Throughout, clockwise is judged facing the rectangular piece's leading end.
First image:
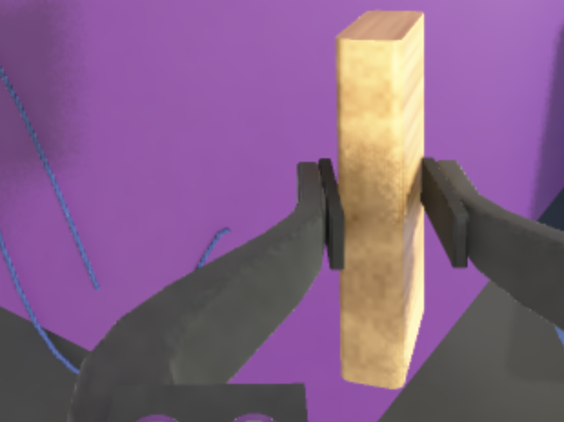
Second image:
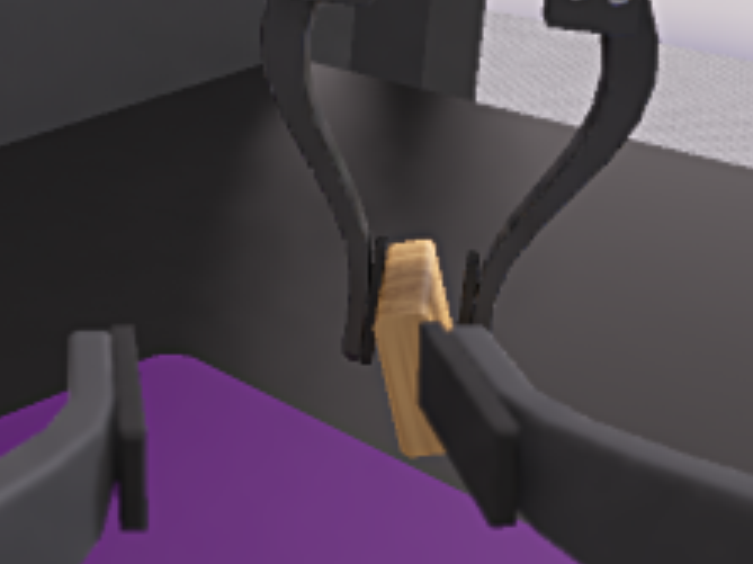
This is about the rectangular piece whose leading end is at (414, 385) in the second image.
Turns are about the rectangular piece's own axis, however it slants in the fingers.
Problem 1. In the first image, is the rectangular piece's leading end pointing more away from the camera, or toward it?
Away
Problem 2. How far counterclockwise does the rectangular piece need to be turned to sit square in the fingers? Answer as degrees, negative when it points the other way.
-19
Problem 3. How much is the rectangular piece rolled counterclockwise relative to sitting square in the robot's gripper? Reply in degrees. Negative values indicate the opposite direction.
19
